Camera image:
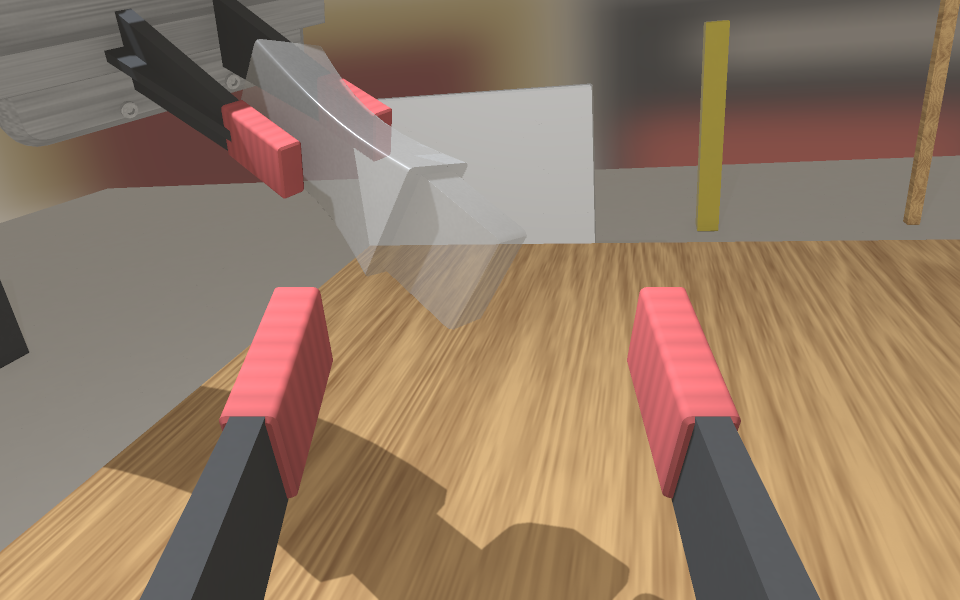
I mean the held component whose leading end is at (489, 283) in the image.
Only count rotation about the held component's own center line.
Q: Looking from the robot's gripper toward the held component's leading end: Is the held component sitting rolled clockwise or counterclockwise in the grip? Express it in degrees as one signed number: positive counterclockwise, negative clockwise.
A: 18.1
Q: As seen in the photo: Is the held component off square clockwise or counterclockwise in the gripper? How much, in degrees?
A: clockwise, 18.1 degrees
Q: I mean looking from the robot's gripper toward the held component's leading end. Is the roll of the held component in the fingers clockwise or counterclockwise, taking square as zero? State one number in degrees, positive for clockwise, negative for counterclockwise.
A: -18.1
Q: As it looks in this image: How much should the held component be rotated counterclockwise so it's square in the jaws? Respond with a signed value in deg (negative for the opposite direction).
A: 18.1
